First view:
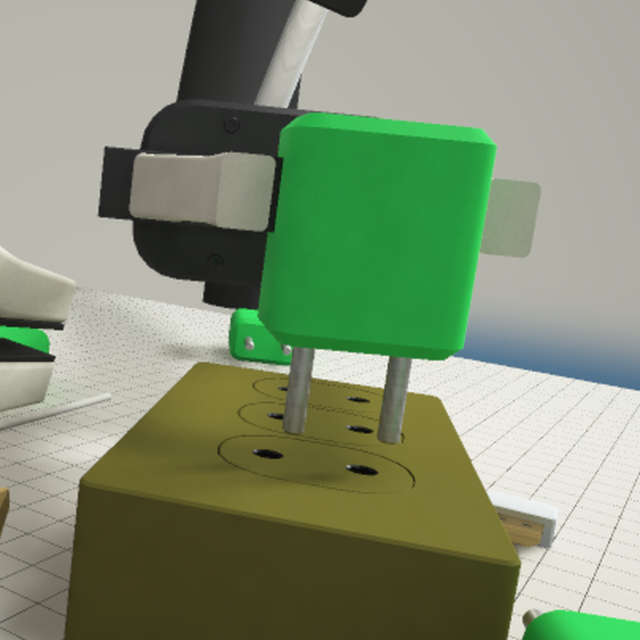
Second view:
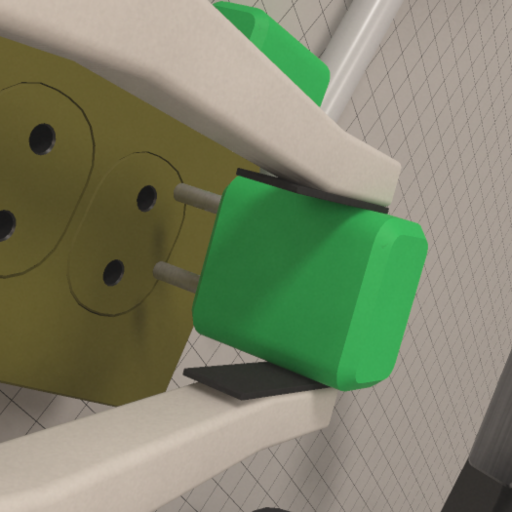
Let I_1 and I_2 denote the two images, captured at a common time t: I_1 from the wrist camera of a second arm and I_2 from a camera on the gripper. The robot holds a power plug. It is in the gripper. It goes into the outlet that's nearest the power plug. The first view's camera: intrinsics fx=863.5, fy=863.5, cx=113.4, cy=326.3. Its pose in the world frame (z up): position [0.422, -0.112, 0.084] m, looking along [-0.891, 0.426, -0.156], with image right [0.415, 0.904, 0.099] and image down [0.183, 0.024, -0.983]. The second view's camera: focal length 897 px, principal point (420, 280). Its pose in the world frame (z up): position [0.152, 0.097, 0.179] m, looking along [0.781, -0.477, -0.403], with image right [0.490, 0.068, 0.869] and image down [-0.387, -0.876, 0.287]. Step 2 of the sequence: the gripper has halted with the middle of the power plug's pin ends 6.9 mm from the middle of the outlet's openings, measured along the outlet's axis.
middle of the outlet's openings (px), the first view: (314, 461)
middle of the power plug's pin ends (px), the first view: (340, 437)
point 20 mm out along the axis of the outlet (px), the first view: (327, 366)
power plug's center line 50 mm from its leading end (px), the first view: (377, 184)
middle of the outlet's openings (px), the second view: (130, 235)
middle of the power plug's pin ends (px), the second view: (168, 230)
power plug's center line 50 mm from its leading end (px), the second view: (347, 293)
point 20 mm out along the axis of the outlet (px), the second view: (196, 259)
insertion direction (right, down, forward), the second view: [-0.87, -0.29, 0.40]
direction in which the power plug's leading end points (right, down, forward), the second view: [-0.87, -0.29, 0.39]
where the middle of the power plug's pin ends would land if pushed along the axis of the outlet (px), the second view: (146, 223)
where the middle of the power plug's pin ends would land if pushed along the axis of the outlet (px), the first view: (335, 469)
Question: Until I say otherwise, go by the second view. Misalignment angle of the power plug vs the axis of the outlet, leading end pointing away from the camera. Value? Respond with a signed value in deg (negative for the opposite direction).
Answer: -1
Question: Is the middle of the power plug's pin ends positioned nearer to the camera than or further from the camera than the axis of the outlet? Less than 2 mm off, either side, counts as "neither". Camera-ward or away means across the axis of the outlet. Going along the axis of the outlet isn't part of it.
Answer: further
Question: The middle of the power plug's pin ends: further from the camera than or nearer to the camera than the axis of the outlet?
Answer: further
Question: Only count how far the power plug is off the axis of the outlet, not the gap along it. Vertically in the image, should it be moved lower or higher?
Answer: Lower
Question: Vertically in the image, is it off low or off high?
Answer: High
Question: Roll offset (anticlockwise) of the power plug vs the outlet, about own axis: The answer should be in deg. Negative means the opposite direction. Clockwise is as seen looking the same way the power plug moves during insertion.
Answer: 14
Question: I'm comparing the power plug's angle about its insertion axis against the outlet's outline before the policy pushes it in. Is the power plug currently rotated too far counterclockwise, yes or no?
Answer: Yes.
